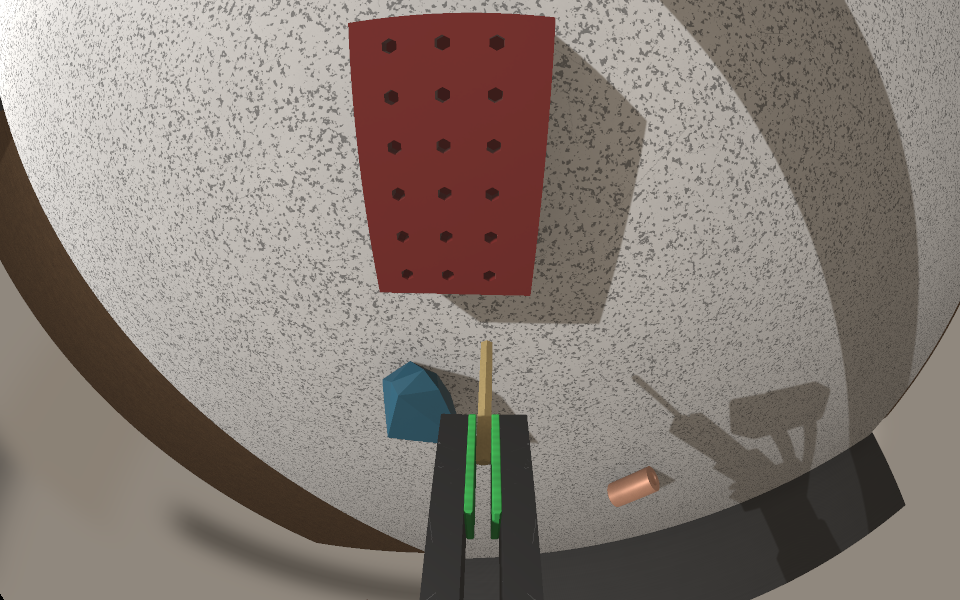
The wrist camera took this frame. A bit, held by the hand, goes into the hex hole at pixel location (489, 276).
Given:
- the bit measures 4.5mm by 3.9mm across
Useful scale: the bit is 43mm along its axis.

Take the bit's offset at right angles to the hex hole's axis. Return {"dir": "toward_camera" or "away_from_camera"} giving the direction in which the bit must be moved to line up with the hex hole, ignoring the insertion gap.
{"dir": "toward_camera"}
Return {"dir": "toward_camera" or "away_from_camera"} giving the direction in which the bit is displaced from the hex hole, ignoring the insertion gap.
{"dir": "away_from_camera"}
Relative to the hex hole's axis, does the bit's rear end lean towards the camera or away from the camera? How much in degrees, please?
away, 2°
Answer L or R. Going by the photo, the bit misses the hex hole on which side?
L
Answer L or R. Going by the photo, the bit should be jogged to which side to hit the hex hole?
R
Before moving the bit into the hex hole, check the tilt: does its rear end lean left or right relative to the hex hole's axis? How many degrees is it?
left, 1°
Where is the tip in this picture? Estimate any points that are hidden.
[486, 343]
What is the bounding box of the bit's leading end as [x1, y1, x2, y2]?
[481, 339, 492, 348]
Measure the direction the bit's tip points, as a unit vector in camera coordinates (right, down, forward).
[0.03, -0.64, 0.77]
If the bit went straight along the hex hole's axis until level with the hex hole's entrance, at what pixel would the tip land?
[487, 292]
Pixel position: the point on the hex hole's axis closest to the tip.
[489, 326]
